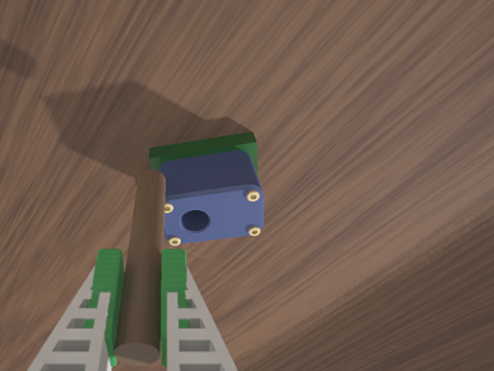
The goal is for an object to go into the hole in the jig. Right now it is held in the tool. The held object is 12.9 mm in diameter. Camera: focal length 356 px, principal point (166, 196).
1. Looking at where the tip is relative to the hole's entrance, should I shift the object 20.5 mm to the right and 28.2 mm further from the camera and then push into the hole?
Yes. It's already straight, so go ahead.

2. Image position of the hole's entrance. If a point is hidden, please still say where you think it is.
(195, 221)

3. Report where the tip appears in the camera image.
(151, 181)

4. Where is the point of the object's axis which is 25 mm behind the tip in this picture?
(148, 217)

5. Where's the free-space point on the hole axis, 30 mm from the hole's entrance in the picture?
(199, 267)

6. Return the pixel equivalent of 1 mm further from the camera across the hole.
1.4

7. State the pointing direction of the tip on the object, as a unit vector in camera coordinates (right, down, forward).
[0.02, -0.62, 0.78]

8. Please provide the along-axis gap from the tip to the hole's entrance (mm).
2.0

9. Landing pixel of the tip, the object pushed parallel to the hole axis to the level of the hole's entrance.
(151, 178)
